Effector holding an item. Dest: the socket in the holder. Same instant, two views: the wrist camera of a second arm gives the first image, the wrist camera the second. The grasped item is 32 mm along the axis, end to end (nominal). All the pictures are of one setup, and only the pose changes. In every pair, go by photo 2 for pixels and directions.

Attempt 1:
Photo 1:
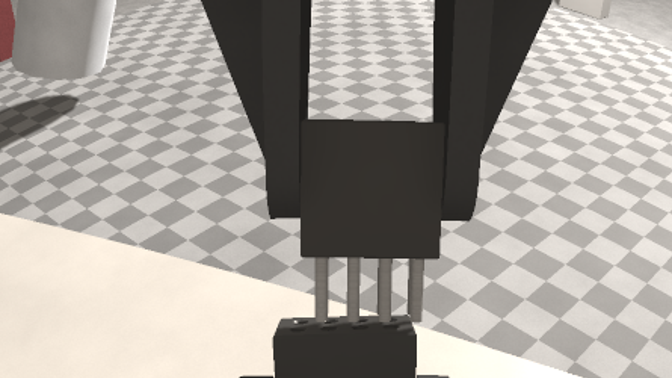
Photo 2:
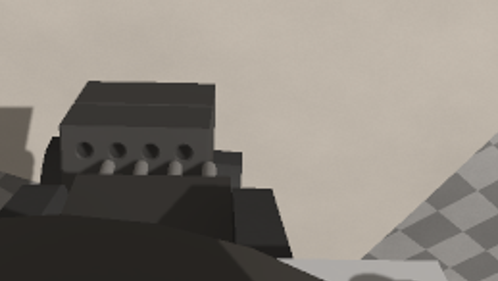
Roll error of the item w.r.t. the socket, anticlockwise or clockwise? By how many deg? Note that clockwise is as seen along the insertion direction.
0 deg

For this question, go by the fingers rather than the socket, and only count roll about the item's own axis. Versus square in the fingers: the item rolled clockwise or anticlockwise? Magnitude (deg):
0 deg

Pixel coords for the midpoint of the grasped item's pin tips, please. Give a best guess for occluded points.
(158, 182)

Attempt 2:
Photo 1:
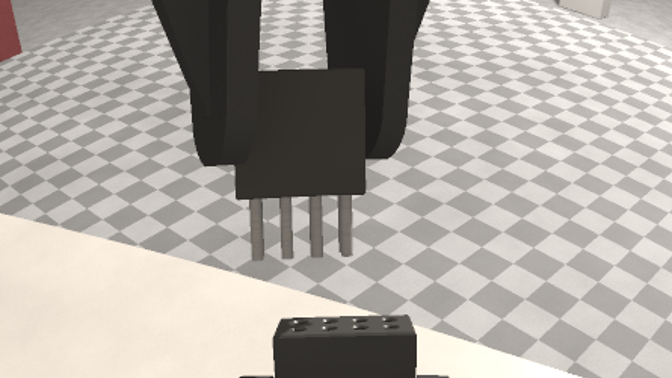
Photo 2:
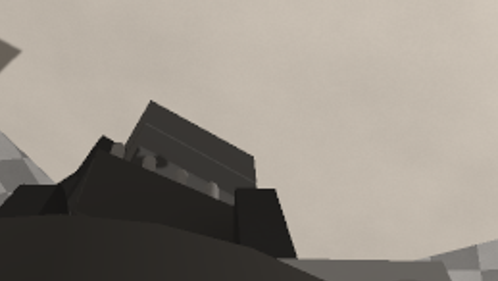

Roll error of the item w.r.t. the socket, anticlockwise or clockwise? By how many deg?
5 deg anticlockwise

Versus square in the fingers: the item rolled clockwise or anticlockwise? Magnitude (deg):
24 deg clockwise

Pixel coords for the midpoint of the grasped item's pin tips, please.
(158, 182)

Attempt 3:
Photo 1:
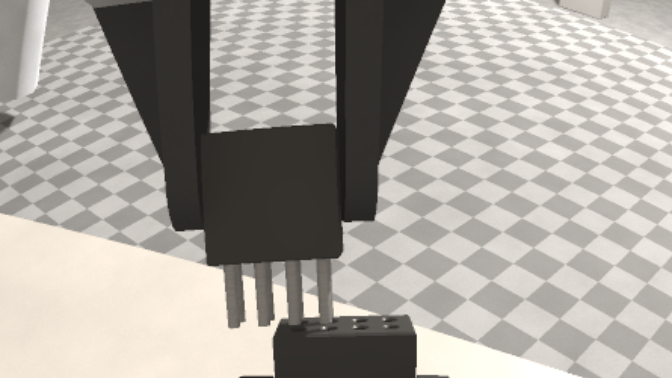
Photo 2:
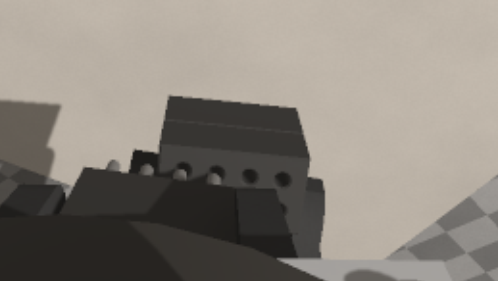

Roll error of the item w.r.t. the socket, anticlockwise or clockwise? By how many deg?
2 deg clockwise

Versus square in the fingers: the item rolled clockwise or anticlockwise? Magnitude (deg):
7 deg clockwise

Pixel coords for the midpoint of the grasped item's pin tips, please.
(161, 188)
